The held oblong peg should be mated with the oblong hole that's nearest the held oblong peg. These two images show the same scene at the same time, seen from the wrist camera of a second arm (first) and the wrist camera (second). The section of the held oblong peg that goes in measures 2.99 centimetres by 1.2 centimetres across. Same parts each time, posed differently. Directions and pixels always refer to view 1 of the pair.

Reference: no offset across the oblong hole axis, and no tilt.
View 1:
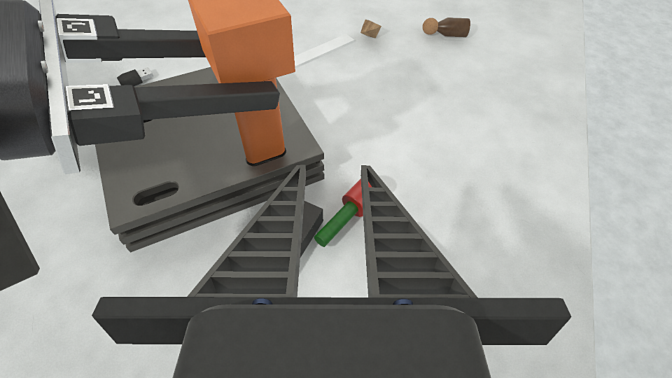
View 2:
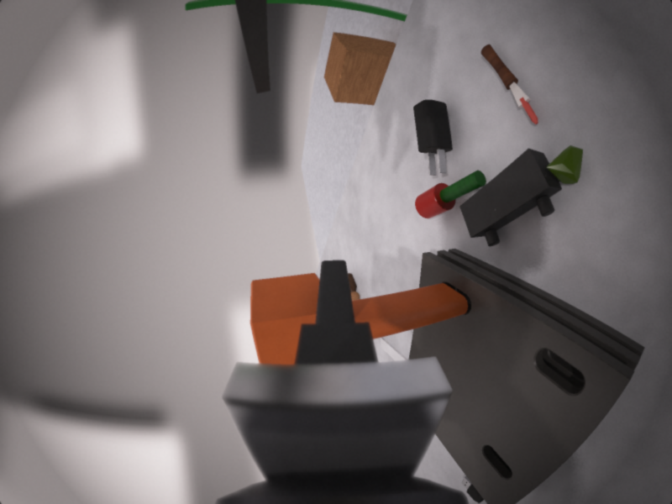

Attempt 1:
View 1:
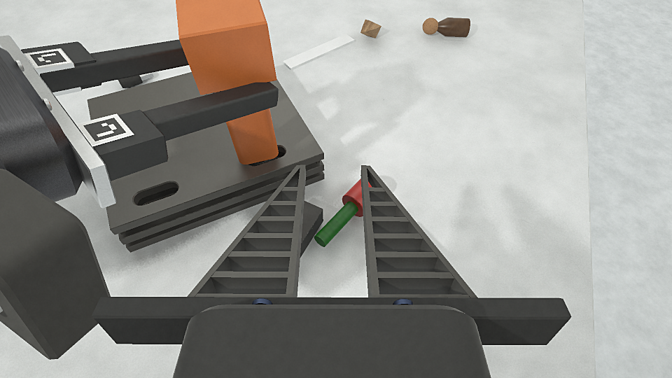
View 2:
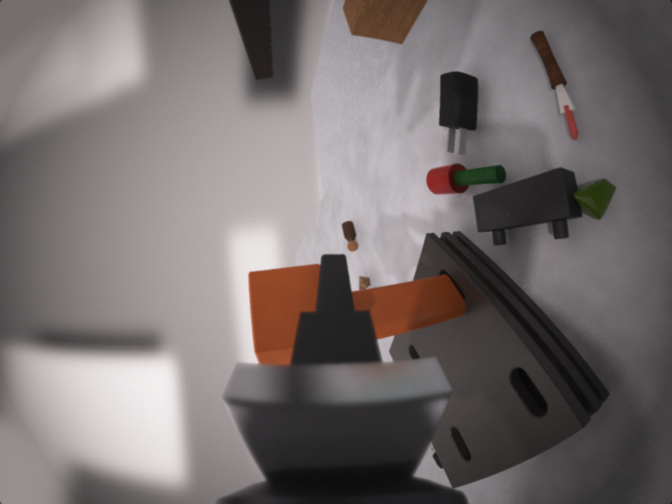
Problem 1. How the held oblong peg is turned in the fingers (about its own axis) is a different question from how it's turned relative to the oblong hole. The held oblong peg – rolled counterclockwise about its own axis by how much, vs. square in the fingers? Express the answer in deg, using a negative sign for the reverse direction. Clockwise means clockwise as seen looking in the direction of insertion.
-26.5
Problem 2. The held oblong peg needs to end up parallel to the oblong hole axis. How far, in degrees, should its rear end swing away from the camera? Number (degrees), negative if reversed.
0.2
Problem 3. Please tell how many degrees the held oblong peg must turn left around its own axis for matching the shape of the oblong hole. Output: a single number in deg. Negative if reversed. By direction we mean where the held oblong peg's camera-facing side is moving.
-10.2
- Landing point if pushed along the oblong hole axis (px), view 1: (259, 157)
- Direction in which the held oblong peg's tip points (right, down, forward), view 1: [0.01, 0.58, 0.81]
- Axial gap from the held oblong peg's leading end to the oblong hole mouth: 0.6 mm

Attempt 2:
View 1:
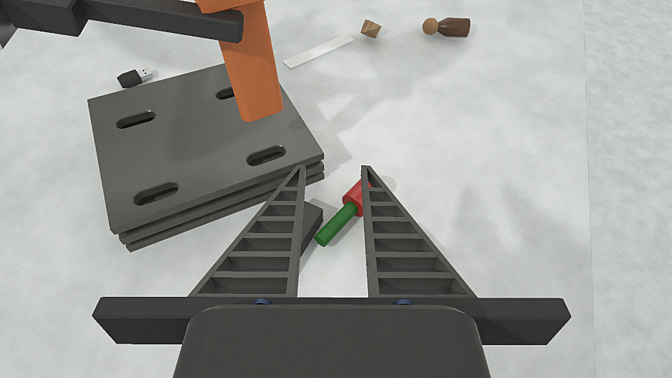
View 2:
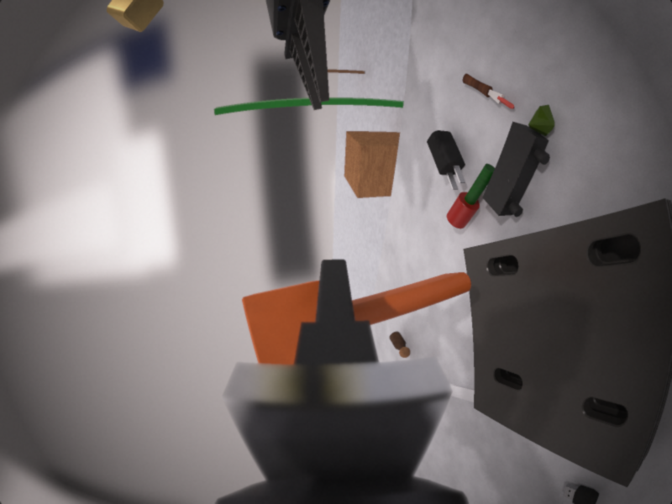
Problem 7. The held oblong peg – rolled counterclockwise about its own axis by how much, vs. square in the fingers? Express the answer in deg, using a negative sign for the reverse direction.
24.8
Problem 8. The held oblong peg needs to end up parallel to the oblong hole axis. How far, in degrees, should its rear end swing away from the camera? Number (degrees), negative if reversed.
-4.7
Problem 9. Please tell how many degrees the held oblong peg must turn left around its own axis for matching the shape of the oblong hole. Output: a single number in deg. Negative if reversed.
0.1
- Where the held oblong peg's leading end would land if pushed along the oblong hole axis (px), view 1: (269, 149)
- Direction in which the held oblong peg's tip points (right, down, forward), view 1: [0.05, 0.64, 0.76]
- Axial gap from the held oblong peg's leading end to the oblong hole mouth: 37.3 mm

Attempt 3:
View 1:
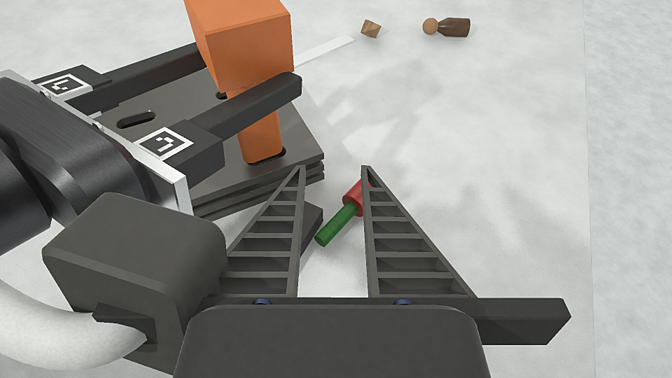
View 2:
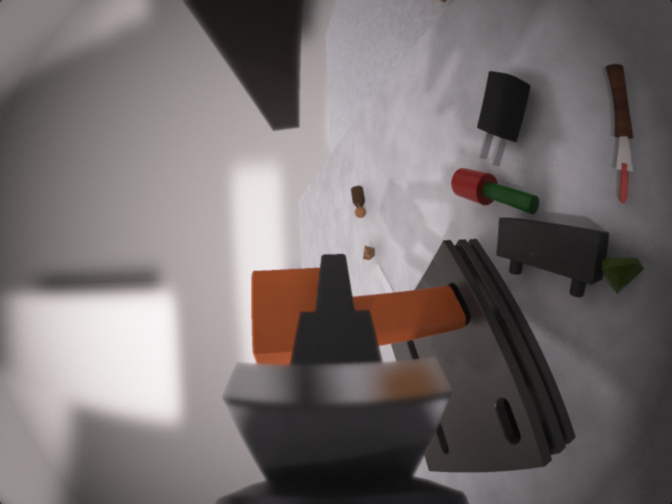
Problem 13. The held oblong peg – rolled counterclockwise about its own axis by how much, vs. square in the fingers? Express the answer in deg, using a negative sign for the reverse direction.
-28.9
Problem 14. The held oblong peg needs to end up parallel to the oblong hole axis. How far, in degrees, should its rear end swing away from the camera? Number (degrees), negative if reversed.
1.4
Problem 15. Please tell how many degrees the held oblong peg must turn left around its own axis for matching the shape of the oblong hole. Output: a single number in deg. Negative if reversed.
1.0
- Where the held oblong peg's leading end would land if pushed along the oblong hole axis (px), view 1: (263, 158)
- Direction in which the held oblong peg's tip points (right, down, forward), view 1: [-0.03, 0.57, 0.82]
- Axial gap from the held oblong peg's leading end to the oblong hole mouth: 5.2 mm

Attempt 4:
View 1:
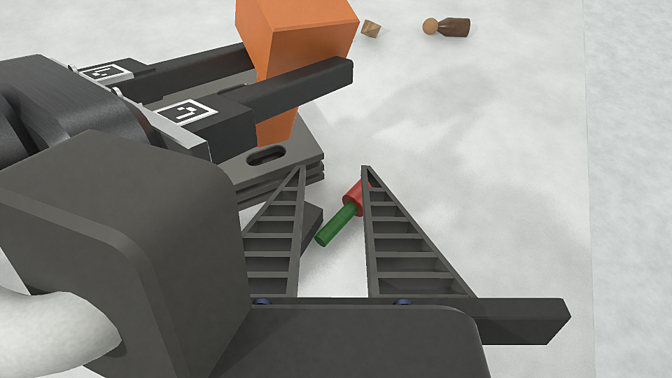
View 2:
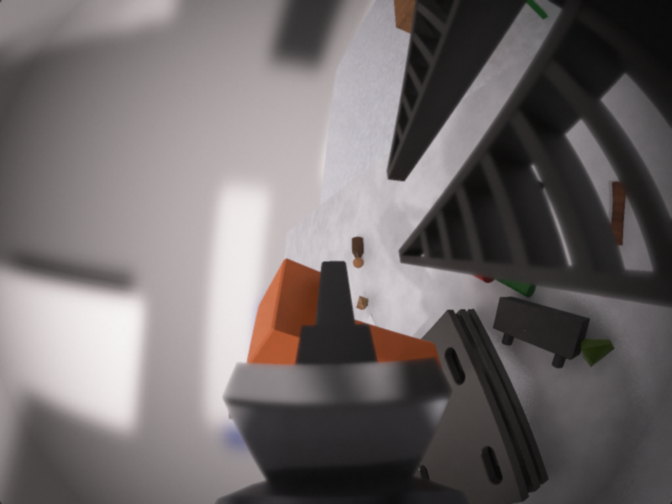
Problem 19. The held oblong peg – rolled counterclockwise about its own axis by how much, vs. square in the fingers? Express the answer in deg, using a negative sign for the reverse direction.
-22.9
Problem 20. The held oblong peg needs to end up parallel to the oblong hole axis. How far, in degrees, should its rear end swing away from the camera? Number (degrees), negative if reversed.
11.9
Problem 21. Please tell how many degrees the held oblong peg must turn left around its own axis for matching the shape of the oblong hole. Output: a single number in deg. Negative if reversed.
0.7
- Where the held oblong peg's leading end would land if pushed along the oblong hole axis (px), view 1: (273, 159)
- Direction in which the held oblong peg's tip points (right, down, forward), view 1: [-0.26, 0.44, 0.86]
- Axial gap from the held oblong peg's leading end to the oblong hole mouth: 23.2 mm
